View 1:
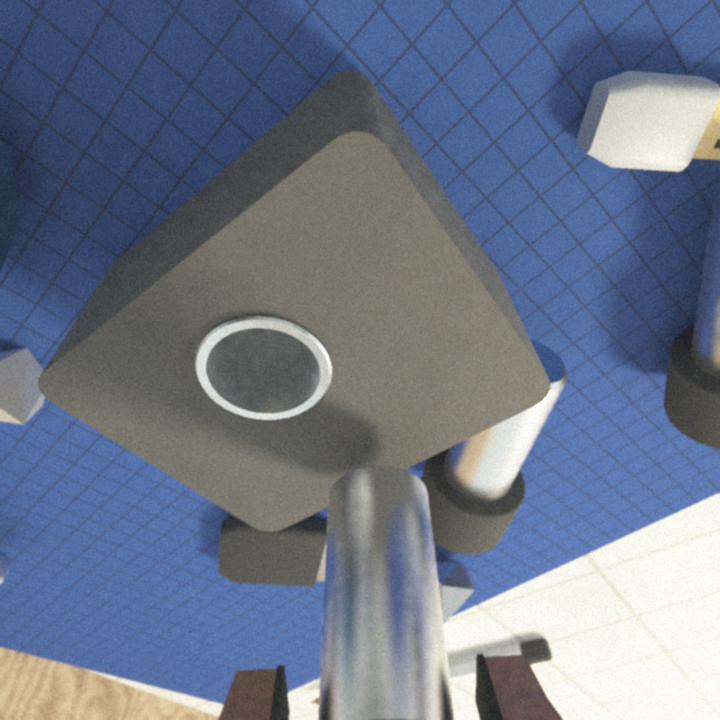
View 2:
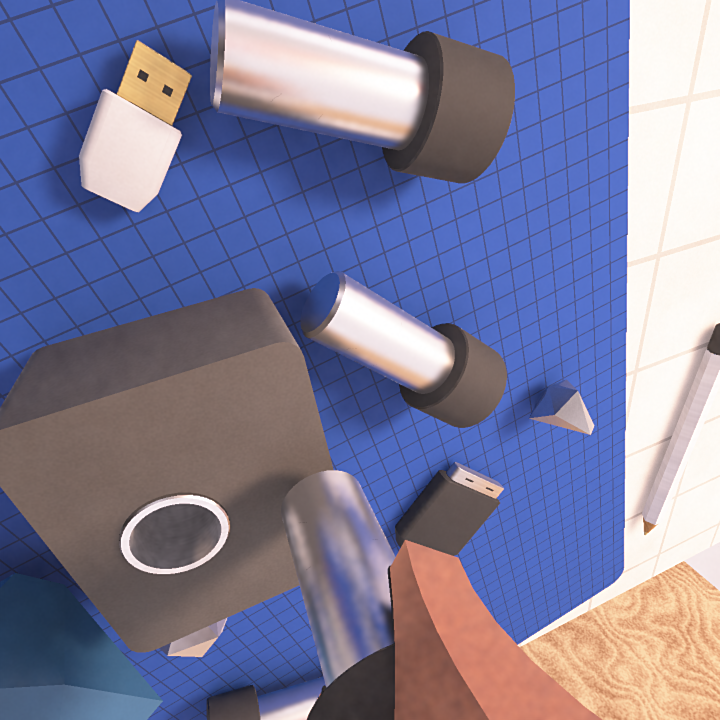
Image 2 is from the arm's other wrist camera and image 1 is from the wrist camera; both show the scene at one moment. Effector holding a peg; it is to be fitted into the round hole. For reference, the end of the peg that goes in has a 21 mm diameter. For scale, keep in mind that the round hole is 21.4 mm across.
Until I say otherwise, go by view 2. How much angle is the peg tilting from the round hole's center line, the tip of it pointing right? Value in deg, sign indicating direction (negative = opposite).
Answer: 1
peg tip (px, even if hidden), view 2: [321, 499]
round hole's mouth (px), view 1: [263, 373]
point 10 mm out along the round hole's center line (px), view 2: [177, 569]
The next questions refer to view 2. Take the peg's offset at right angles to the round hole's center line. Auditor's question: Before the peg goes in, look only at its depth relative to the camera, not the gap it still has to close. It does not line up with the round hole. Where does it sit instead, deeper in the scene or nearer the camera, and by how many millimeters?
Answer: Nearer the camera, 5.1 mm
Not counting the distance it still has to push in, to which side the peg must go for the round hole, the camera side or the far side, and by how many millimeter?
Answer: To the far side, 5.1 mm.
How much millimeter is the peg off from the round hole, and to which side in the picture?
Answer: 35.7 mm to the right
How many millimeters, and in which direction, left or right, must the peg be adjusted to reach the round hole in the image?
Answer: 35.7 mm, left
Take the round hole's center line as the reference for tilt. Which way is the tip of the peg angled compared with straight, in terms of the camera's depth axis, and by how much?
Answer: Toward the camera, 2°
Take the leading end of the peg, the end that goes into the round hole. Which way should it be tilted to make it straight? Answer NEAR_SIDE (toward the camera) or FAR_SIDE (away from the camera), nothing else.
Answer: FAR_SIDE
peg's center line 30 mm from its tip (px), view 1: [383, 639]
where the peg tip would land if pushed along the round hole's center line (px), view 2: [313, 482]
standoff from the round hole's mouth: 6.9 mm
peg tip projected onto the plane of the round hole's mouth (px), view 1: [375, 467]
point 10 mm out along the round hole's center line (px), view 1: [258, 411]
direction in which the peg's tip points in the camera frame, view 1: [0.00, -0.64, 0.77]
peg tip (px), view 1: [377, 493]
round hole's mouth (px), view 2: [176, 537]
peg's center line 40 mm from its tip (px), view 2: [379, 656]
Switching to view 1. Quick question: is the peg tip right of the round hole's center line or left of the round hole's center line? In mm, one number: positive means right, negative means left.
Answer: 23.3
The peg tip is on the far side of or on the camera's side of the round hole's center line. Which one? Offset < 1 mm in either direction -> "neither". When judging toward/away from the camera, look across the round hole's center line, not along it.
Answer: far side
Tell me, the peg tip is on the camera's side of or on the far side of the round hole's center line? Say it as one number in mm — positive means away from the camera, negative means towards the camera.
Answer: 27.6
